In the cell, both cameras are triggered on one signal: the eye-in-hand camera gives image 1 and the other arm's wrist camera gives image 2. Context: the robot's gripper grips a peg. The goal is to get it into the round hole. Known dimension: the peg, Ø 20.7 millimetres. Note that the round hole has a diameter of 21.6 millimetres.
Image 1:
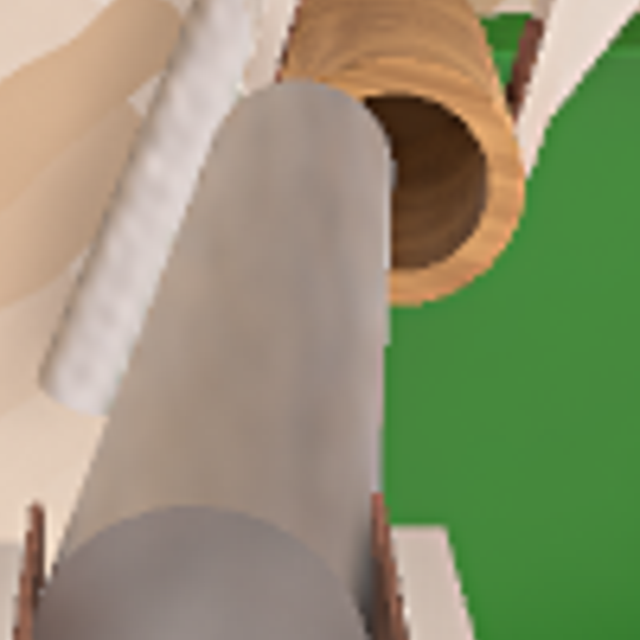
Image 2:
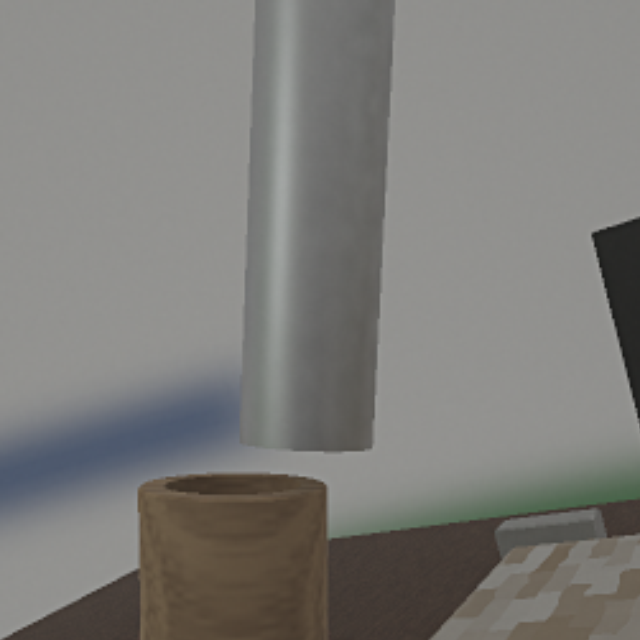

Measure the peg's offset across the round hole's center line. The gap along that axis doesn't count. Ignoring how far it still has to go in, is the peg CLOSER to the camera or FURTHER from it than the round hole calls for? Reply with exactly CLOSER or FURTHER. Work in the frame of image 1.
CLOSER
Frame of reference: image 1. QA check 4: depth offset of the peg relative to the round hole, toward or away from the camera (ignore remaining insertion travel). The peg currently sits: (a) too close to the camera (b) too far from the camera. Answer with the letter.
a
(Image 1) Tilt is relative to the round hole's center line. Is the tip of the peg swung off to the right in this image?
Yes.
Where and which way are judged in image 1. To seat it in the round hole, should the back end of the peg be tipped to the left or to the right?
right
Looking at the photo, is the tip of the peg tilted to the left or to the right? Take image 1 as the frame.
To the right.
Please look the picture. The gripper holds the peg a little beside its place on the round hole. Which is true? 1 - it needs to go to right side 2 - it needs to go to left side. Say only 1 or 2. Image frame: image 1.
1
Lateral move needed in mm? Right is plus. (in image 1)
10.8 mm
